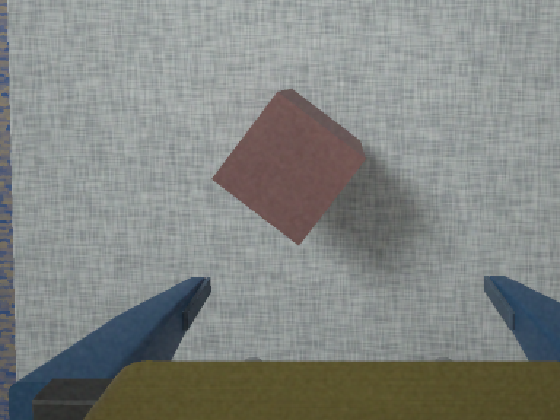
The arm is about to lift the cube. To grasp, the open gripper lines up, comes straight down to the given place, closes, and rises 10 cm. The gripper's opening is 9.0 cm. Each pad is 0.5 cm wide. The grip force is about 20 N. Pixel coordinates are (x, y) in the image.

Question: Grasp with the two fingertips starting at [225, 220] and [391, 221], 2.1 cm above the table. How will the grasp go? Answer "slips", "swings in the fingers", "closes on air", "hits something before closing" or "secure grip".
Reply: slips
